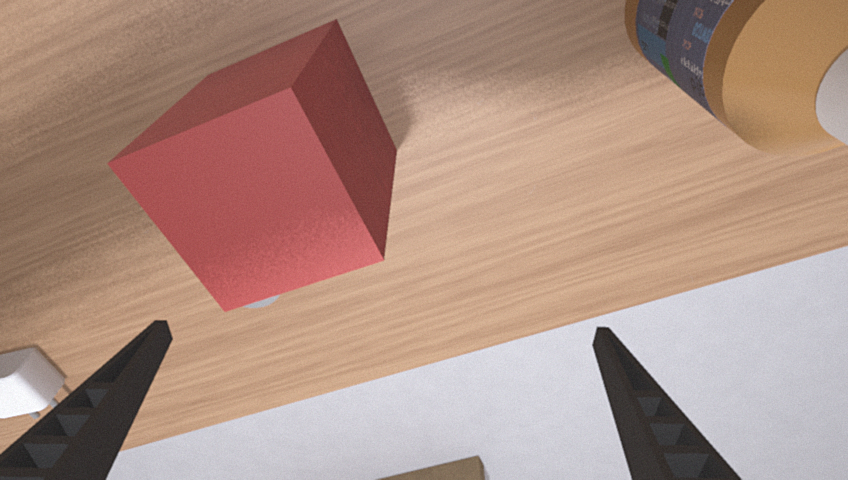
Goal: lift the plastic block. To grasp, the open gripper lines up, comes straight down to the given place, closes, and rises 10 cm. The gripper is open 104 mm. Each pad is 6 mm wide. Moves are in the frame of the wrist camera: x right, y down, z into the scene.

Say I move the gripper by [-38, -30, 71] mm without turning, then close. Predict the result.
It's held firmly, and lifts cleanly.

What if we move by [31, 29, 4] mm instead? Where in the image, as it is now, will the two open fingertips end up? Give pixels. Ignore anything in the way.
[299, 441] and [711, 447]

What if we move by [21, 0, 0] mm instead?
[255, 329] and [680, 336]
